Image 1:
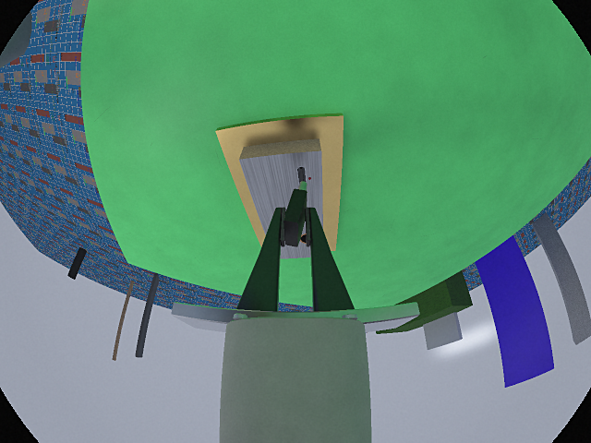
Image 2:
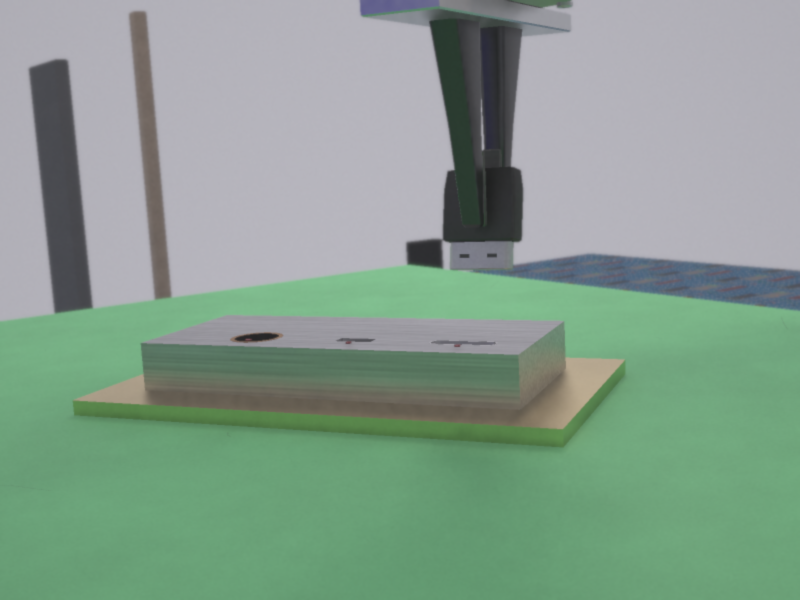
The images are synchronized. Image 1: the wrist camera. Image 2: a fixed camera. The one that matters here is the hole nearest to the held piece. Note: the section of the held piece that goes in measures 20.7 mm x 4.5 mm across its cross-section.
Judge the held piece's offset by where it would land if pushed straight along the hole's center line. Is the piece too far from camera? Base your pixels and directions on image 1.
No
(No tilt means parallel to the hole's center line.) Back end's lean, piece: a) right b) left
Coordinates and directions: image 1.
b
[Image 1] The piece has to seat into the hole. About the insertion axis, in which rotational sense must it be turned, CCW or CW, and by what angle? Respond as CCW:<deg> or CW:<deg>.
CCW:6
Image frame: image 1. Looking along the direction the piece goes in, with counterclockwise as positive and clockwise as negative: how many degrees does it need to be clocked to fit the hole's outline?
6°
